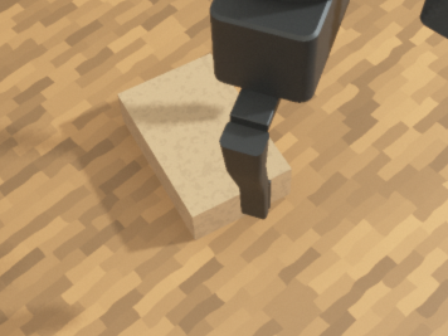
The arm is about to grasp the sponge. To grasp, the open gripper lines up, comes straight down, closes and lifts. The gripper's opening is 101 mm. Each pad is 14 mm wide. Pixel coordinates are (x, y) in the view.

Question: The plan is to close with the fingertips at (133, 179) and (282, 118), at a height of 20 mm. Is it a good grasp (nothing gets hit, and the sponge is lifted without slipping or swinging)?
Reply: Yes.
